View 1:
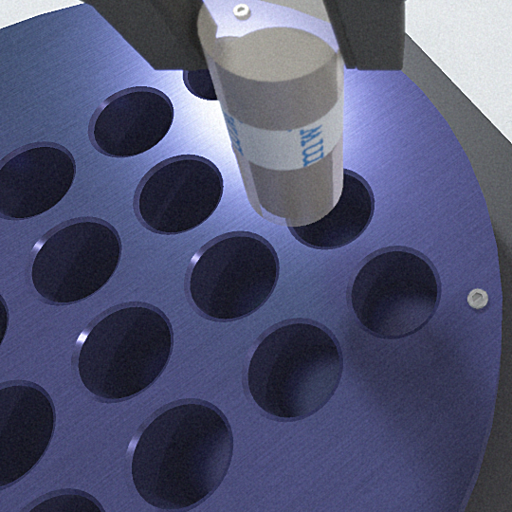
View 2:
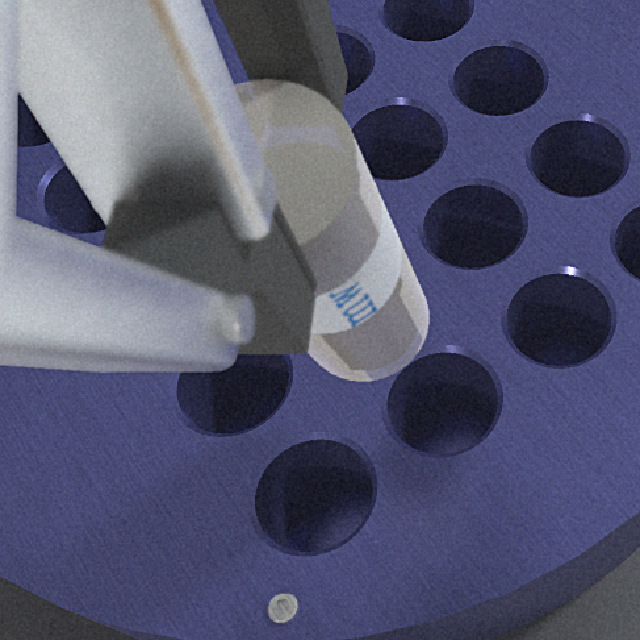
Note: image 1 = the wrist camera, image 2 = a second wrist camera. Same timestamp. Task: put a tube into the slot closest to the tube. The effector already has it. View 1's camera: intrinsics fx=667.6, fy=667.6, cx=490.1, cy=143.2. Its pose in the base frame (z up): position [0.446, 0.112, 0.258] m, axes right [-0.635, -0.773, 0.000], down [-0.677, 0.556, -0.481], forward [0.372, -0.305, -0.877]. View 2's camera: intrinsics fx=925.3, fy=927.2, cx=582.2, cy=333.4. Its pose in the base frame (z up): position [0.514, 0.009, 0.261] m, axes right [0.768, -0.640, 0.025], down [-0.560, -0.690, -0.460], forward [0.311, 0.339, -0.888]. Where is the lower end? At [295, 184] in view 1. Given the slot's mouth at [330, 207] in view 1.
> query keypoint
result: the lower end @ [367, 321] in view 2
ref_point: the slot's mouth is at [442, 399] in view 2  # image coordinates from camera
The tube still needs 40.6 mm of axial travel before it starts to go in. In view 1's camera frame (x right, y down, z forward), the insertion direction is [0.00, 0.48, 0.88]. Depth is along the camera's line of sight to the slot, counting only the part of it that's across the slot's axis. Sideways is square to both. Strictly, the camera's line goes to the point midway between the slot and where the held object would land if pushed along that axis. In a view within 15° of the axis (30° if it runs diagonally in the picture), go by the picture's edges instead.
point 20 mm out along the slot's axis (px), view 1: [316, 181]
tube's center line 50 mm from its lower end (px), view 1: [281, 83]
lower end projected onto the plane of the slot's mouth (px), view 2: [397, 400]
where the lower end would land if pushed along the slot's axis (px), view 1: [327, 237]
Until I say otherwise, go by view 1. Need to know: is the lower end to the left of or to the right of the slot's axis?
left
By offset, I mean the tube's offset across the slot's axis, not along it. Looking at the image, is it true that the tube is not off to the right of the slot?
Yes
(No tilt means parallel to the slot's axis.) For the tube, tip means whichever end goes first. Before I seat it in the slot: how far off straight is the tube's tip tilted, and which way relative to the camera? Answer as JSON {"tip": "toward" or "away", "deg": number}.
{"tip": "away", "deg": 6}
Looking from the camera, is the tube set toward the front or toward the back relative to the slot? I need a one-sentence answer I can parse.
It is set toward the front.
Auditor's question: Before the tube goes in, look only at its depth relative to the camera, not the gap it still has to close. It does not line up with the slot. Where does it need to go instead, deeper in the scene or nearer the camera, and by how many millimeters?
Deeper in the scene, 9.2 mm
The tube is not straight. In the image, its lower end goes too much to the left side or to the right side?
left
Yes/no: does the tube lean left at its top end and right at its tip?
no
